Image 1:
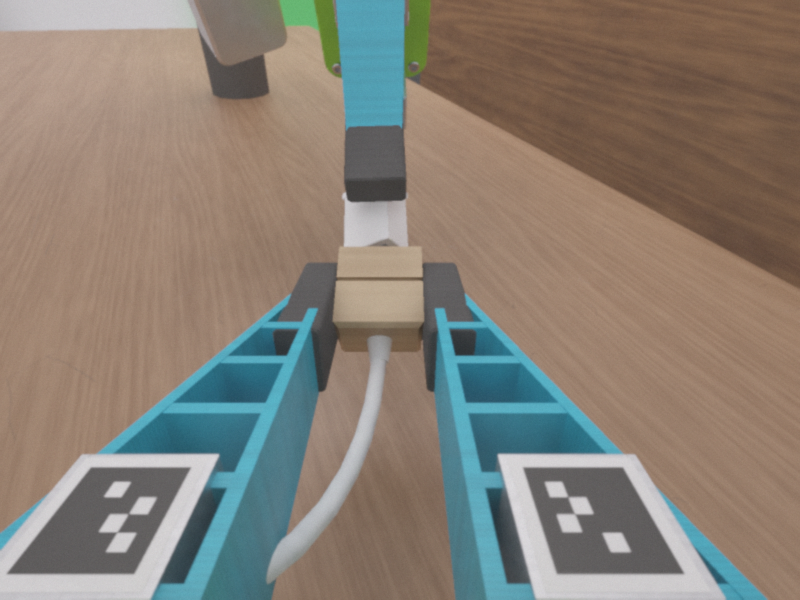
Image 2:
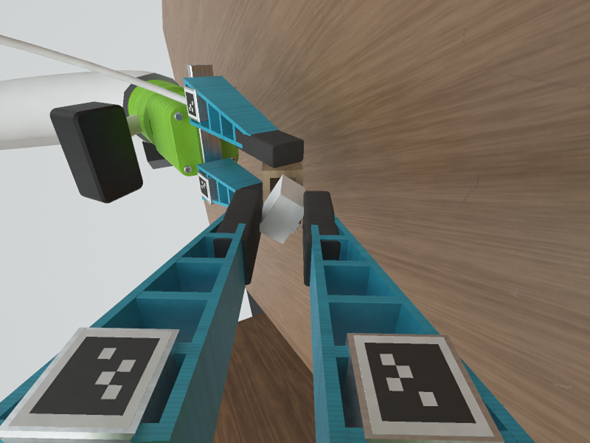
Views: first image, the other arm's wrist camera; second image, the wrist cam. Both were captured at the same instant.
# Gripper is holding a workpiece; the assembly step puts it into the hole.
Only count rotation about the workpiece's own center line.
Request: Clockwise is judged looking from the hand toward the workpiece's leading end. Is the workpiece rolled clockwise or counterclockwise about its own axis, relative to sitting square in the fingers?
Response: Clockwise

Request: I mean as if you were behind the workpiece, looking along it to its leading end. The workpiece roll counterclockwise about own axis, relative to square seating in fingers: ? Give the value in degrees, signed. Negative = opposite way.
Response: -32
